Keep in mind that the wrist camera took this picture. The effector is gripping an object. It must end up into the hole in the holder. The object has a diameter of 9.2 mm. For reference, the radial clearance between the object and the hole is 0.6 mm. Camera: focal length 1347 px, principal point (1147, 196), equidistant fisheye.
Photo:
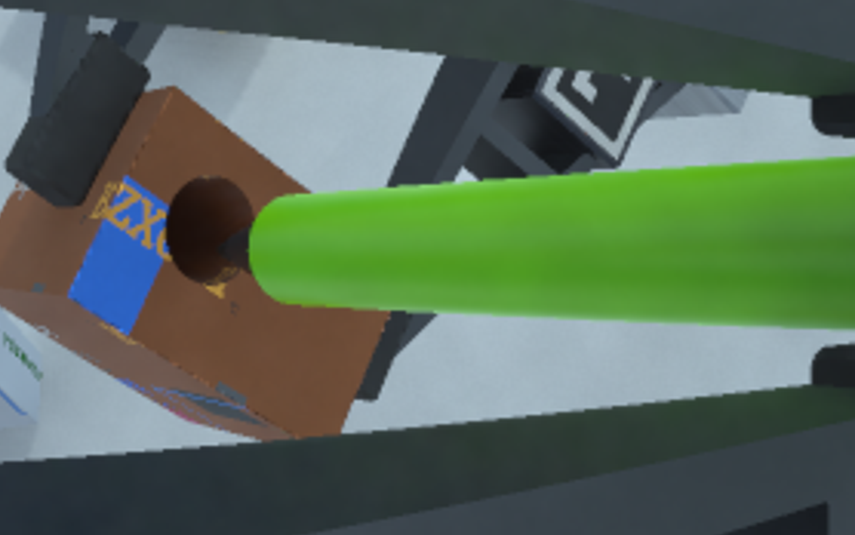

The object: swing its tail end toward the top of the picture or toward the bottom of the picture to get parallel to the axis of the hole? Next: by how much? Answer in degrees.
Down, 1°
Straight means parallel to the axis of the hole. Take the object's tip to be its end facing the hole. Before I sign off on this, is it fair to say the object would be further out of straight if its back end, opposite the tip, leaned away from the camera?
No
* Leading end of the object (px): (221, 250)
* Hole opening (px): (211, 230)
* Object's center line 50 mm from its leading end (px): (529, 247)
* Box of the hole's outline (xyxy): [165, 175, 255, 285]
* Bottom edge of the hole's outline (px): (211, 285)
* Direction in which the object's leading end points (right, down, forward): [-0.90, 0.03, 0.44]
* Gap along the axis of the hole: 0.0028 m
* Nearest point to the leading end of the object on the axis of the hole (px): (223, 230)
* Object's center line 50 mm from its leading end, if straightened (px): (550, 257)
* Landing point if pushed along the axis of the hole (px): (208, 249)
